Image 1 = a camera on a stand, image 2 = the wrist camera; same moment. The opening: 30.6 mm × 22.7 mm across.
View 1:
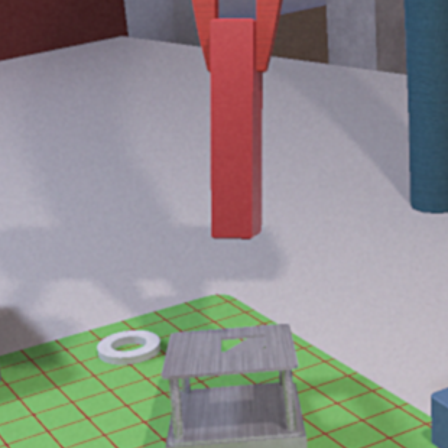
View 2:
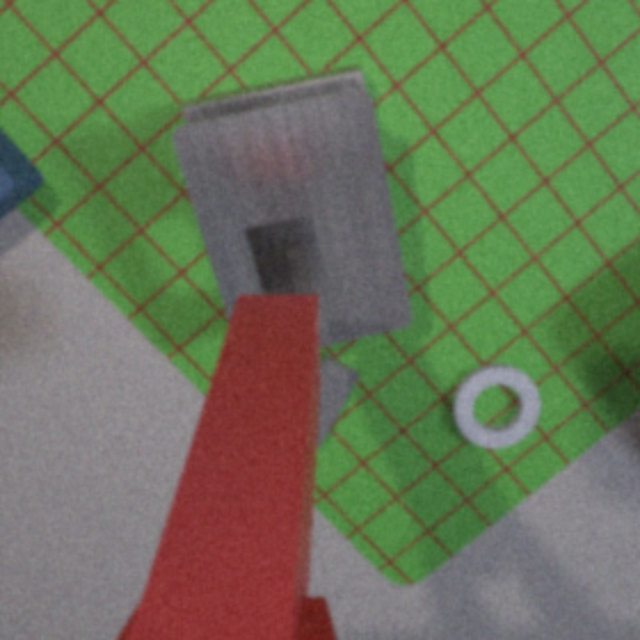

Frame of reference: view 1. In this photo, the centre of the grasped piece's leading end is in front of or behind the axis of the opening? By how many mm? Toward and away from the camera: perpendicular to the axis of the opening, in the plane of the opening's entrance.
In front, 0.6 mm

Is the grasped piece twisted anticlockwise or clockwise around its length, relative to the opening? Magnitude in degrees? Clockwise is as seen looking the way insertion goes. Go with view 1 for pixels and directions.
Clockwise, 11 degrees

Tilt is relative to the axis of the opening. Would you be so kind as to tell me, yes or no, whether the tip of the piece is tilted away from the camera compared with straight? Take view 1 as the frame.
No

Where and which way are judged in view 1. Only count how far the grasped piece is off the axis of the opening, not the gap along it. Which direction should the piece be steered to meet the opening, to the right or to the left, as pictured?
It should be steered to the left.

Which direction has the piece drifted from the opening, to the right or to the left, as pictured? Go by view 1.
It has drifted to the right.
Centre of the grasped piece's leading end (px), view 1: (236,236)
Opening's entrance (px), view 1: (243,342)
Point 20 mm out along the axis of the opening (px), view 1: (240,304)
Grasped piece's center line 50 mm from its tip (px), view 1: (237,134)
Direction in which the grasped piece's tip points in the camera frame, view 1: [0.00, 0.98, 0.20]
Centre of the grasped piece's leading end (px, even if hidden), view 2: (281,339)
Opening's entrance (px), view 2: (287,262)
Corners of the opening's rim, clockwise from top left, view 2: (243,228), (310,214), (329,294), (266,308)
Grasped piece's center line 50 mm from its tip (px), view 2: (258,473)
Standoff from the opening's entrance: 55.0 mm
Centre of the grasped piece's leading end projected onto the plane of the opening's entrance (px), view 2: (283,262)
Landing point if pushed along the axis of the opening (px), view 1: (245,342)
